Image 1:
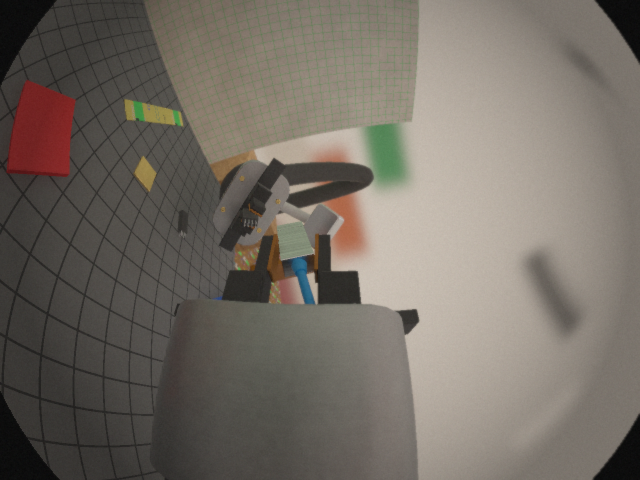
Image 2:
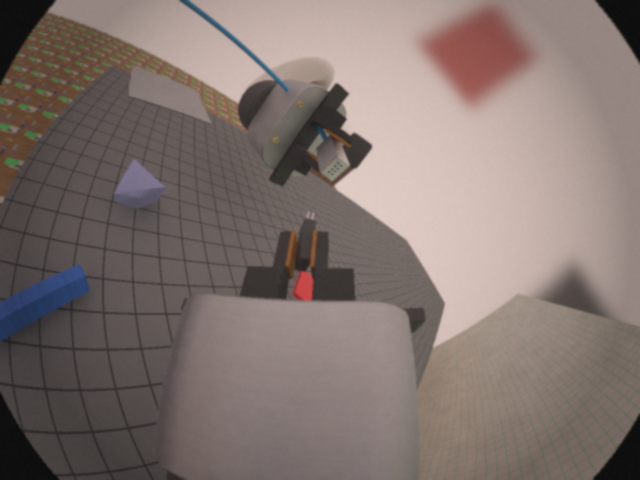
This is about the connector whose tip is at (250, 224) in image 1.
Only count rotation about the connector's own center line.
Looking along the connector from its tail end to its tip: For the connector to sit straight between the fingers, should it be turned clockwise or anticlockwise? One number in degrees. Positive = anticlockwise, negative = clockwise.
23
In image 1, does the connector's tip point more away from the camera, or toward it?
Toward
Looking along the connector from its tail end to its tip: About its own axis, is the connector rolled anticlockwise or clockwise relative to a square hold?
Clockwise
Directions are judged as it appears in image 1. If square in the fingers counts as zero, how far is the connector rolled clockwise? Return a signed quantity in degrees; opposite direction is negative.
-23
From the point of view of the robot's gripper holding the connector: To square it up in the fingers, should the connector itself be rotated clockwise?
No
